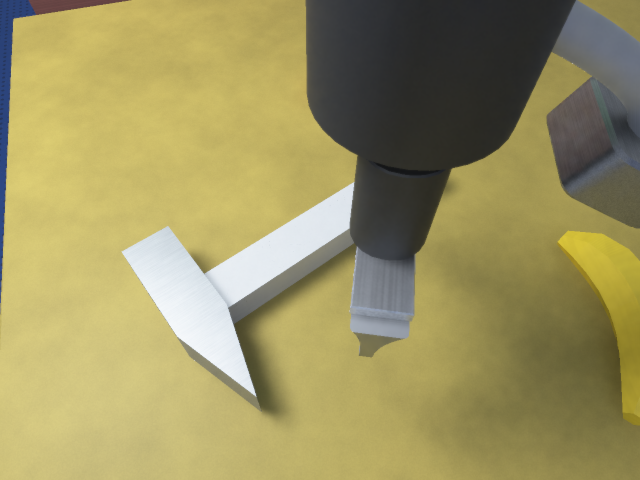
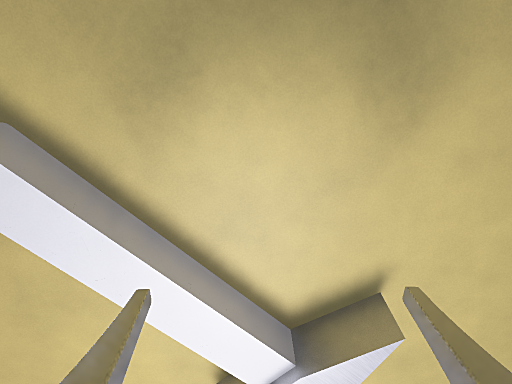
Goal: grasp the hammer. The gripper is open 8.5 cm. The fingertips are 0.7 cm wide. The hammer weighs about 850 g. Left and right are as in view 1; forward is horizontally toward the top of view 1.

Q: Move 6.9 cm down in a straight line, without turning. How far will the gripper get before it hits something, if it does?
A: About 5.8 cm
